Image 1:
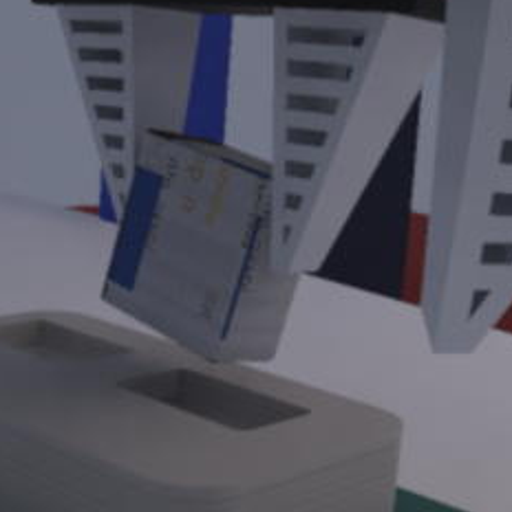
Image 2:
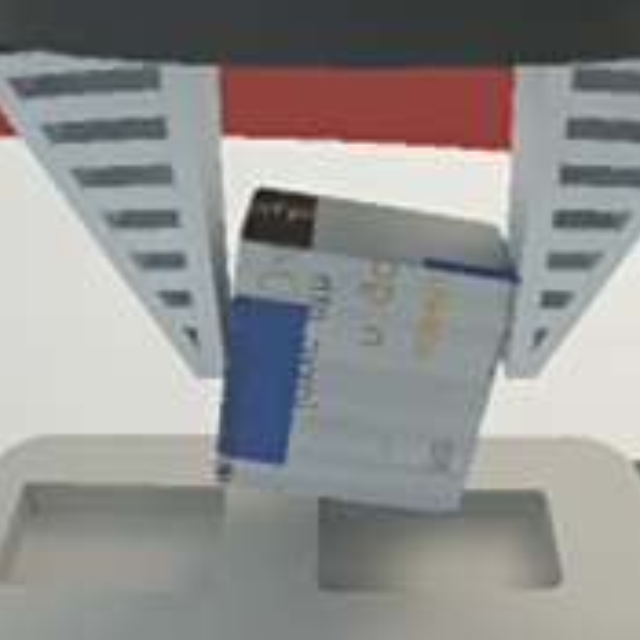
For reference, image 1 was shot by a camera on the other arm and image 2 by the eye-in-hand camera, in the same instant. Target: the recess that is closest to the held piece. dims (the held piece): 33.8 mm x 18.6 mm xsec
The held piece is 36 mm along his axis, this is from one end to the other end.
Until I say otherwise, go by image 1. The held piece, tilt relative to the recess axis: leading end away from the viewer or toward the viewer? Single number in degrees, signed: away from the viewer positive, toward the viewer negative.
1
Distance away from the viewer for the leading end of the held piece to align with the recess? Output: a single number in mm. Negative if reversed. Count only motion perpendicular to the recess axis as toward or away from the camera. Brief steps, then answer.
Image 1: leading end at (184, 329), recess at (210, 397)
Image 2: leading end at (337, 461), recess at (436, 537)
Let g be the gap along the axis, d the offset away from image 1's camera, and s the offset to the right in image 1
s ≈ -5.6 mm
In image 1 it looks 12.9 mm out along the axis: 0.96 g + 0.29 d = 12.9
In image 2 it looks -15.1 mm across the axis (right is positive): -0.78 d + 0.63 s = -15.1
Solving: g = 9.0 mm, d = 14.8 mm
Answer: -14.8
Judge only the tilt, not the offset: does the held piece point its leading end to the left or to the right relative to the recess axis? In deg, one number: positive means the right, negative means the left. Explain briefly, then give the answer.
Leading end at (184, 329)
30 mm back along its center line: (227, 184)
If it were straight, that would be at (194, 178)
The difference has a component of 33.2 px to the right
At about 5.24 px/mm, that's 33.2 / 5.24 = 6.3 mm
Its tail end leans asin(6.3 / 30) = 12° that way, so its leading end points to the left
Answer: -12
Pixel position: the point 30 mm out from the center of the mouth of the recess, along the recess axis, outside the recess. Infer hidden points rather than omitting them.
(220, 238)
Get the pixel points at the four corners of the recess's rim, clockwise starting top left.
(108, 382), (183, 367), (316, 412), (242, 432)
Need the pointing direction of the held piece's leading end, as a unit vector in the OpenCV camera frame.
[-0.27, 0.92, 0.28]
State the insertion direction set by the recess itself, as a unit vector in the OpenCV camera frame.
[-0.06, 0.96, 0.26]
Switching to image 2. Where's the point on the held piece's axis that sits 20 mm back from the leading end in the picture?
(360, 338)
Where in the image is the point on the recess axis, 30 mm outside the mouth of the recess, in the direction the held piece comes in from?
(449, 373)
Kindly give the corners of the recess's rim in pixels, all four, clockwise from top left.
(318, 489), (545, 488), (565, 589), (313, 592)
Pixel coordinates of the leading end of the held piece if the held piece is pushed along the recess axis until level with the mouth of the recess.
(338, 504)
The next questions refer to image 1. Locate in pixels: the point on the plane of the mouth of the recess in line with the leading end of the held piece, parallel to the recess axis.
(182, 373)
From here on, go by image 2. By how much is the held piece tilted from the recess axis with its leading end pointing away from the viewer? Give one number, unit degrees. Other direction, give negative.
-8
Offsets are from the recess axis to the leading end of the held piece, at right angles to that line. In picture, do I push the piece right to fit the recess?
Yes
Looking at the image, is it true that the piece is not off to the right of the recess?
Yes
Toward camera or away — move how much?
6.2 mm toward the camera.
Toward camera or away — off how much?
6.2 mm away from the camera.
